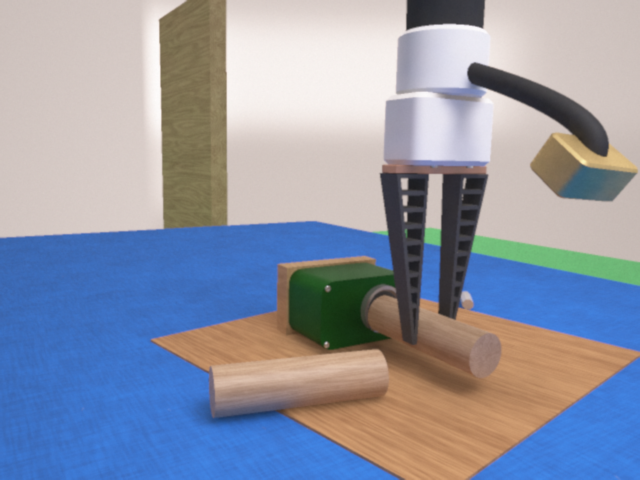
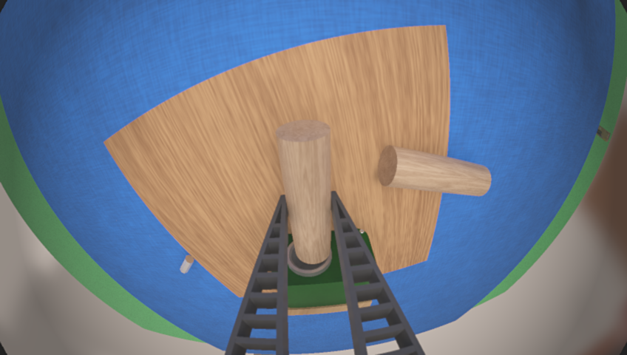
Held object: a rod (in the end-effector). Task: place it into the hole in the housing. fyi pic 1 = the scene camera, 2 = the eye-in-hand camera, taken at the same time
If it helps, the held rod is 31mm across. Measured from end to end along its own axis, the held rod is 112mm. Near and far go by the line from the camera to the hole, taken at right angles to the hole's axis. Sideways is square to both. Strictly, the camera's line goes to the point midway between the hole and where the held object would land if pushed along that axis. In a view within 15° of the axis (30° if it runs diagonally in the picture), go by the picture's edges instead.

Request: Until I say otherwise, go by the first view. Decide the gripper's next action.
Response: Shift the rod 0.0038 m up in the image and 0.0029 m away from the camera. Then slide it straight in.
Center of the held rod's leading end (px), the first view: [382, 313]
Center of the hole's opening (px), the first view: [384, 309]
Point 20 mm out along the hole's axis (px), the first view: [399, 315]
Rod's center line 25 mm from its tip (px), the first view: [401, 321]
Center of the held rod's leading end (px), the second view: [313, 249]
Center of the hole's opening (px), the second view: [308, 253]
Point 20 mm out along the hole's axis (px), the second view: [307, 240]
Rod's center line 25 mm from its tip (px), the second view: [311, 231]
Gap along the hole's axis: 0.0030 m
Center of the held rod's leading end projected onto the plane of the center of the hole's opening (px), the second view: [313, 251]
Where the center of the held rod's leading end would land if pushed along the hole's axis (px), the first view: [380, 312]
